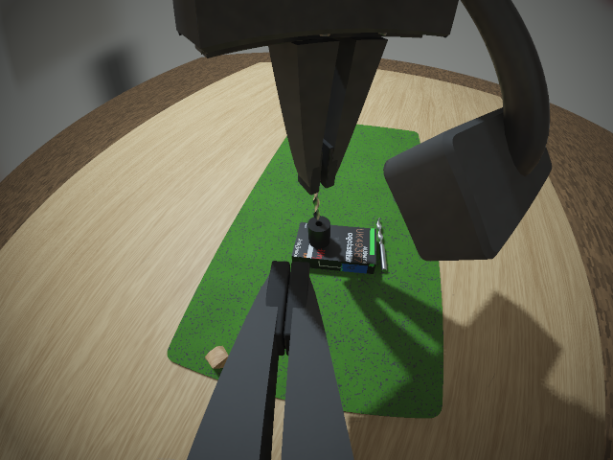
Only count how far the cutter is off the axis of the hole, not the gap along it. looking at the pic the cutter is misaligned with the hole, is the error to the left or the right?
to the left

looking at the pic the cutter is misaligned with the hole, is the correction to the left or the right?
to the right

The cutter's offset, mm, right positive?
-2.0 mm

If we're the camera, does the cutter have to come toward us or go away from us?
toward us
